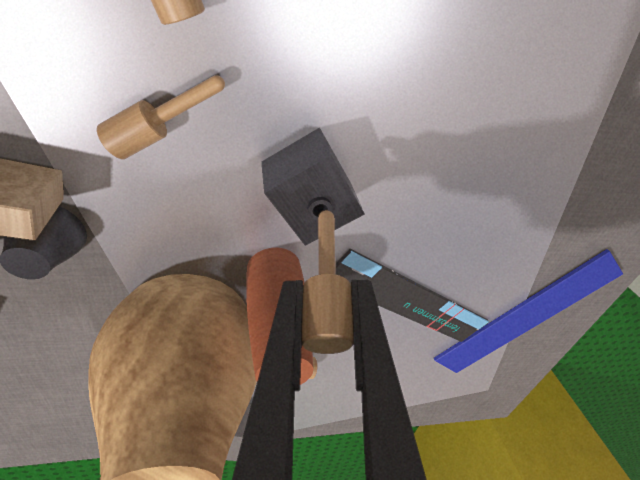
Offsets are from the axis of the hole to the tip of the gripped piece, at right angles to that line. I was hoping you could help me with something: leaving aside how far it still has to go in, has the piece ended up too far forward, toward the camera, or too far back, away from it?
forward
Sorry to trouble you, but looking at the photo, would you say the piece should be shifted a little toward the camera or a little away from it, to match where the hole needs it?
away
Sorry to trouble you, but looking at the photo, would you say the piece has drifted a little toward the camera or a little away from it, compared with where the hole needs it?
toward
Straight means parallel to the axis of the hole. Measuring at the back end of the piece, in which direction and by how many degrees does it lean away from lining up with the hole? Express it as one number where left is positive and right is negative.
+12.6°
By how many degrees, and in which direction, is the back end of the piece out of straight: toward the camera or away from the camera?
12.0°, away from the camera
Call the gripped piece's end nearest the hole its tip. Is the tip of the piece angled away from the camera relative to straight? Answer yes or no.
no
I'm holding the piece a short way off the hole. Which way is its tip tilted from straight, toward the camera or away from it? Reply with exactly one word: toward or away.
toward
